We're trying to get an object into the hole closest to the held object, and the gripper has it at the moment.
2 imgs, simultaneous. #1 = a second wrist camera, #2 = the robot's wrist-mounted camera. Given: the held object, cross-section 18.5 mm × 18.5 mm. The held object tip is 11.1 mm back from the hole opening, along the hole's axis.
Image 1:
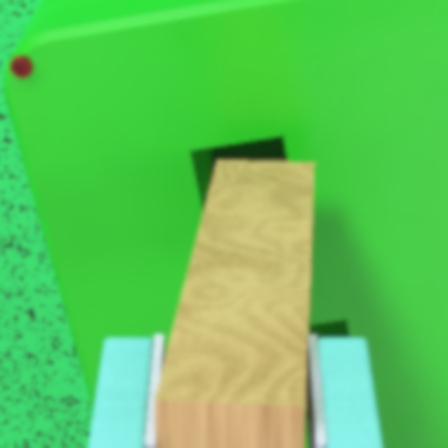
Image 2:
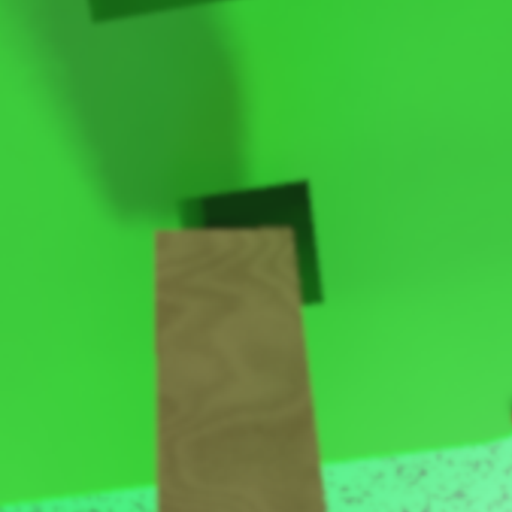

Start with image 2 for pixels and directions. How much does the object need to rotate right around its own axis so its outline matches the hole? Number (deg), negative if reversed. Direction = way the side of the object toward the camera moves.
-10
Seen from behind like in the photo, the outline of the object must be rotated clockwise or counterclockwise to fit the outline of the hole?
counterclockwise
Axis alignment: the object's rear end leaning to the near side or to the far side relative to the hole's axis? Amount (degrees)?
5 deg to the far side
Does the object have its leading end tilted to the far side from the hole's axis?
no
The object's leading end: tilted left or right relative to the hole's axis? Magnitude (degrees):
3 deg left
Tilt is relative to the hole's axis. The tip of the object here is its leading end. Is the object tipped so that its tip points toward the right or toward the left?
Its tip points toward the left.
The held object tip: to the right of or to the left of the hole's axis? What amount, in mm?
4.1 mm left
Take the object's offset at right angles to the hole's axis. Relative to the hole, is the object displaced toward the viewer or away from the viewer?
Away from the viewer
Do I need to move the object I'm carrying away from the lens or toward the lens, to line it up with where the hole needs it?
I need to move it toward the lens.
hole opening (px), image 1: (244, 185)
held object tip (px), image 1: (265, 206)
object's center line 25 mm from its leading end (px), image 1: (258, 257)
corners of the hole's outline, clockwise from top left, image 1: (189, 150), (283, 135), (298, 219), (207, 233)
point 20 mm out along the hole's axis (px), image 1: (243, 230)
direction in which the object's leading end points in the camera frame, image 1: [0.07, -0.38, 0.92]
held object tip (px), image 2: (221, 290)
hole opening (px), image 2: (251, 252)
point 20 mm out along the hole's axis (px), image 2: (250, 316)
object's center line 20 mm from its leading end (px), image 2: (226, 371)
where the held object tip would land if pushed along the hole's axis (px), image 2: (223, 256)
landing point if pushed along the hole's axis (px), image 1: (264, 182)
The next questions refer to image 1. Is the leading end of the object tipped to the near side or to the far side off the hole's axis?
far side
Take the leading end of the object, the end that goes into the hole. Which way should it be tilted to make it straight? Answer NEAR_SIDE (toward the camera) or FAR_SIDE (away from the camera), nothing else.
NEAR_SIDE
